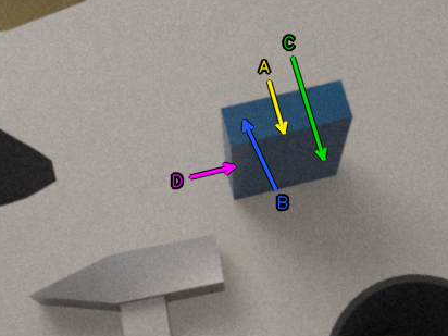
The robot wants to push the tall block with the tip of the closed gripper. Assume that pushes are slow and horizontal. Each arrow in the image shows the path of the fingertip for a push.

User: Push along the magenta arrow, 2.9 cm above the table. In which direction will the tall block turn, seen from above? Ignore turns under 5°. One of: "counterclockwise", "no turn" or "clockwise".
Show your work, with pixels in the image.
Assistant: The push goes from (191, 177) to (233, 166).
In the image, it goes mostly right.
The center of mass is at (283, 144). Projected to the push's height, it's at (282, 154).
The push's line passes through the center of mass.
Pushing right, through the center of mass, slides it with almost no turn.
Answer: no turn
